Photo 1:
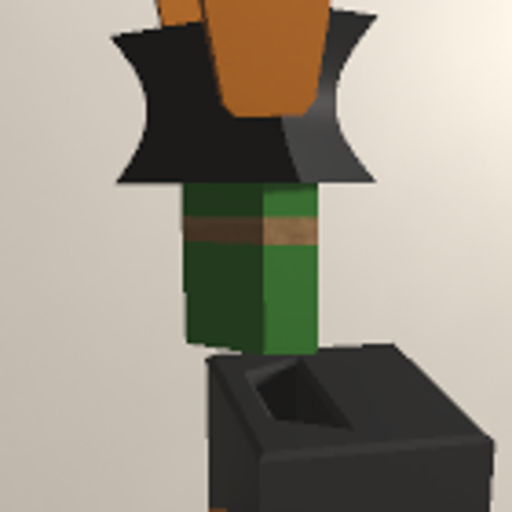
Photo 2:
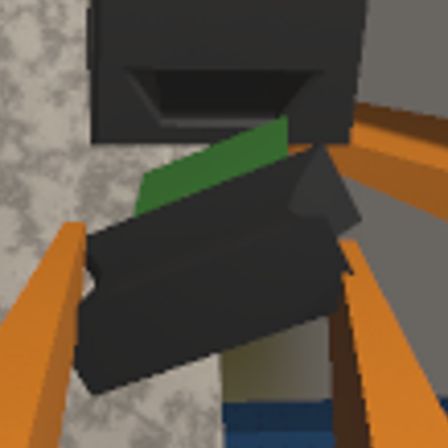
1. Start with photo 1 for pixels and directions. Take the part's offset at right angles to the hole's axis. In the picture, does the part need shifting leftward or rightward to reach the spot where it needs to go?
It needs shifting rightward.
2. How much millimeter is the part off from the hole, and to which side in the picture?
7.0 mm to the left
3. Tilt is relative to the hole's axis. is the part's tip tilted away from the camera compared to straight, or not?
no
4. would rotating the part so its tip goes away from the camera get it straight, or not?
yes
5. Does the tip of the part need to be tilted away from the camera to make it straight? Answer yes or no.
yes
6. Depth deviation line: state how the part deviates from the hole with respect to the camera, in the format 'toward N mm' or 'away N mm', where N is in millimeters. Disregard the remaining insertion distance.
toward 1.3 mm
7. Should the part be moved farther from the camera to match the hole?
Yes
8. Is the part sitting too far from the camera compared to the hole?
No
